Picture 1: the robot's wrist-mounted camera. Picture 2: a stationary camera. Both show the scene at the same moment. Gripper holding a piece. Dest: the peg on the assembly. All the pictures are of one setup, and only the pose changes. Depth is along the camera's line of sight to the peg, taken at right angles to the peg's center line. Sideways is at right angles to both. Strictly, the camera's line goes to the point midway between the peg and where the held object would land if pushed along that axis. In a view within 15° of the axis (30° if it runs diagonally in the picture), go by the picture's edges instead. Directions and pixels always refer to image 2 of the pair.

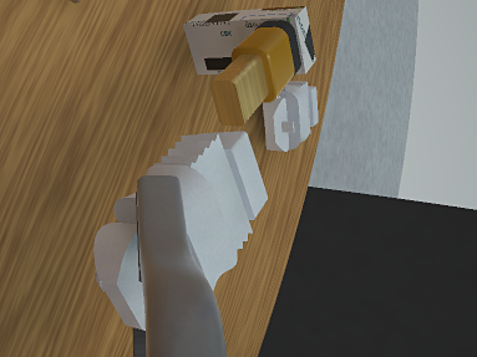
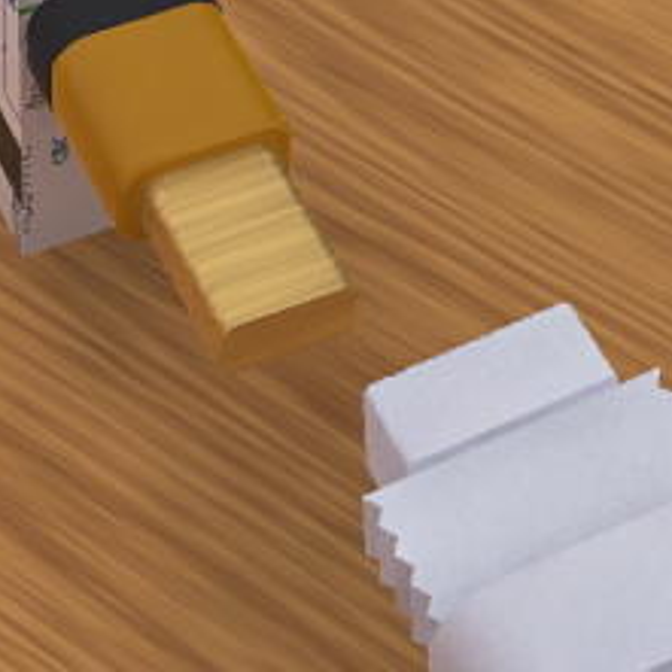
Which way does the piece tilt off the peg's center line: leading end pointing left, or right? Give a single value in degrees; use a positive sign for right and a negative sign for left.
0
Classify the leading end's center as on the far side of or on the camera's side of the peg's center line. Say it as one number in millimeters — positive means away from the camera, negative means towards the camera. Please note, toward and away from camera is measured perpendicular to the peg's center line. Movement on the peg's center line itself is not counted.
-4.1
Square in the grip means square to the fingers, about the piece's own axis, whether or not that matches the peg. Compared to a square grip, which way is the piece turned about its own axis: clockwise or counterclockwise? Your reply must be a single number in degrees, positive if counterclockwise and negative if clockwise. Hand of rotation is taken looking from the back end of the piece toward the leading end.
29
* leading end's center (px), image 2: (466, 384)
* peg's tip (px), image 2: (289, 331)
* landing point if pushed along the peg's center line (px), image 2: (385, 251)

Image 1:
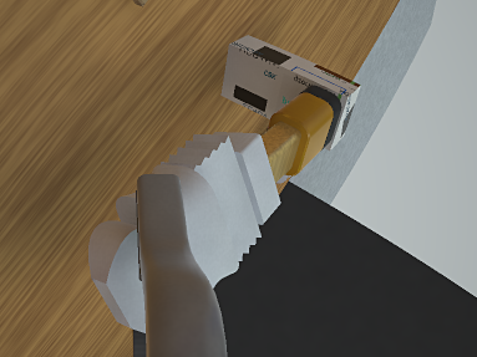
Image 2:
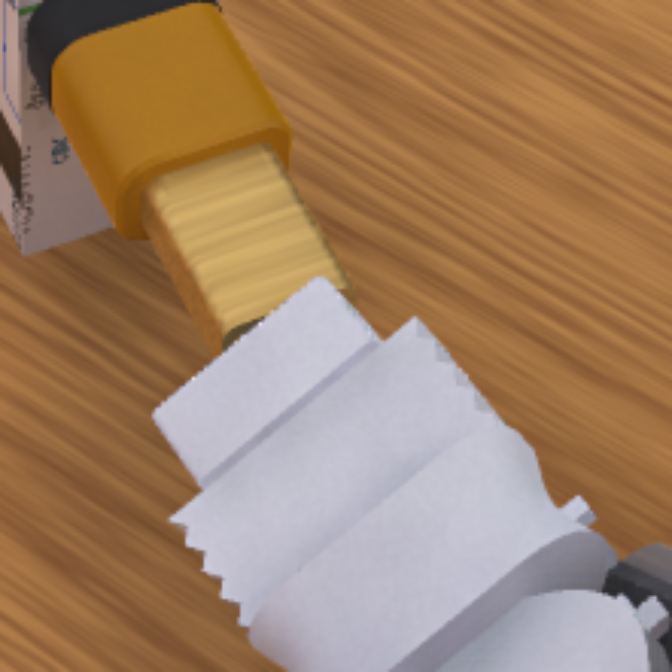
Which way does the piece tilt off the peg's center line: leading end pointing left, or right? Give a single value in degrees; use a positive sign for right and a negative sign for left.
-7
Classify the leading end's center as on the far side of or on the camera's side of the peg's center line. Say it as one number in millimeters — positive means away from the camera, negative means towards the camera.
-1.6
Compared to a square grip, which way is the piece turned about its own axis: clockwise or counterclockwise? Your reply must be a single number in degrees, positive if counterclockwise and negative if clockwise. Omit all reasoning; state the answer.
27
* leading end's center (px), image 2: (260, 368)
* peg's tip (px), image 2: (289, 331)
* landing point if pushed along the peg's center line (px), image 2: (248, 345)

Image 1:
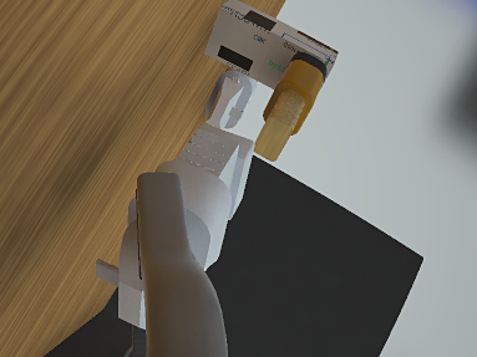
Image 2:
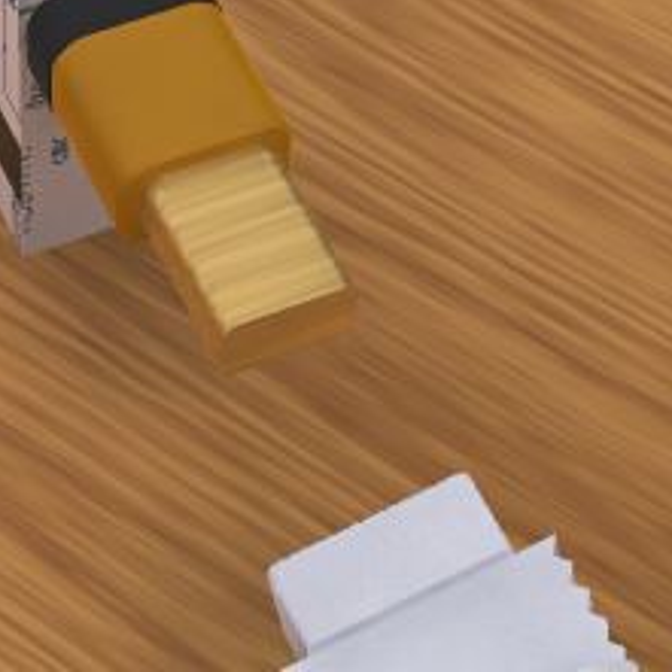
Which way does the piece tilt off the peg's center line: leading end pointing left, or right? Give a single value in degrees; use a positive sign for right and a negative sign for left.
0
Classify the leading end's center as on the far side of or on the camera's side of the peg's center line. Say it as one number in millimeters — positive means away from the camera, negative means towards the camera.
8.6
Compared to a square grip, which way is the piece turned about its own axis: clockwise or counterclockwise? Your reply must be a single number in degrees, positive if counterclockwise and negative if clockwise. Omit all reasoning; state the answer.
0
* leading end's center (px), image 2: (373, 552)
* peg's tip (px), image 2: (289, 331)
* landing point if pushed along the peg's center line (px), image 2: (280, 383)
